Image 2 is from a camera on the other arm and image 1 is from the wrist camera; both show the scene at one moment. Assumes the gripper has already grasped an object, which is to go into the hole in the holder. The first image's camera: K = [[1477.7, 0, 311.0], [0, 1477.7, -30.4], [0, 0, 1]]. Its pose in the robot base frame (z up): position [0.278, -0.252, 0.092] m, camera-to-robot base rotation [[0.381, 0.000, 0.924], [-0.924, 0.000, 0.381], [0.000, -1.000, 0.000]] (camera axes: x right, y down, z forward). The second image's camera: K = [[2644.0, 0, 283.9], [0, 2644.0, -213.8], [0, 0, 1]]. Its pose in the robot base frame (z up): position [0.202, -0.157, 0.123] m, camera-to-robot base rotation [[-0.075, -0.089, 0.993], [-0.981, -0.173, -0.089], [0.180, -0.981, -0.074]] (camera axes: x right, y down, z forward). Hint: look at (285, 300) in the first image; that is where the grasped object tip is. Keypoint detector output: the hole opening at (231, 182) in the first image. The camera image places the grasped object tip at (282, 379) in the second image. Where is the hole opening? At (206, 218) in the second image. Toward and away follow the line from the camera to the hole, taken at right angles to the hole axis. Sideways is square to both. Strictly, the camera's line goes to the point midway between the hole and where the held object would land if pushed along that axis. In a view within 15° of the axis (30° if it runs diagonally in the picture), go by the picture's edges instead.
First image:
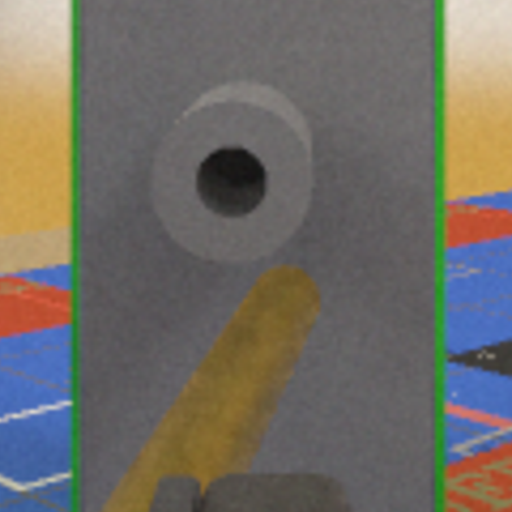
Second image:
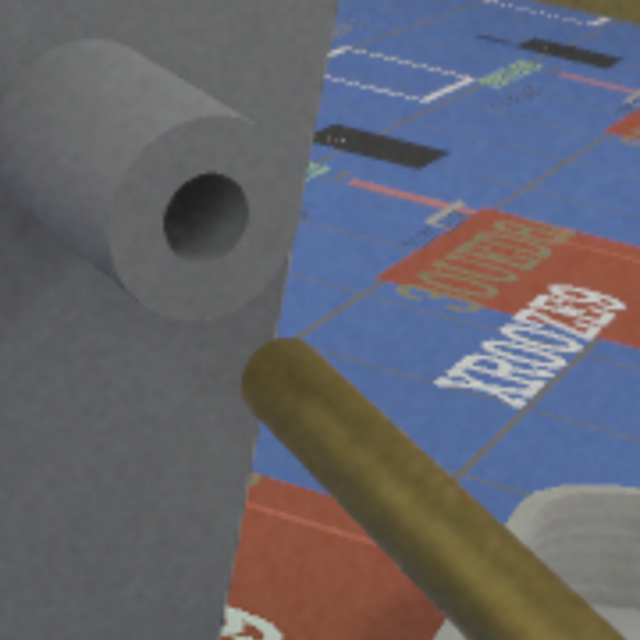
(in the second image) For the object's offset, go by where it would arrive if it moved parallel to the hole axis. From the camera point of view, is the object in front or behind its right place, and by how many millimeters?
Behind, 11.5 mm
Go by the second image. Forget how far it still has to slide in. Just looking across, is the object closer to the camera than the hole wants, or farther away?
farther away
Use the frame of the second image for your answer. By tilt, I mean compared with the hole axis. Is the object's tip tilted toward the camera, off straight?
No.
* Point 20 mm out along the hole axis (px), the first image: (221, 210)
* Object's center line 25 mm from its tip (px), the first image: (252, 359)
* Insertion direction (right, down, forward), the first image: [0.00, 0.00, 1.00]
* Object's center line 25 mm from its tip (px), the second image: (391, 487)
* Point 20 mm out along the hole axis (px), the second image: (307, 289)
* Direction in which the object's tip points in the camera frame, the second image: [-0.35, -0.14, 0.93]
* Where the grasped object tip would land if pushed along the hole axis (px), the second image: (245, 350)
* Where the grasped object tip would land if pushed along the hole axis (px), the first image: (286, 285)
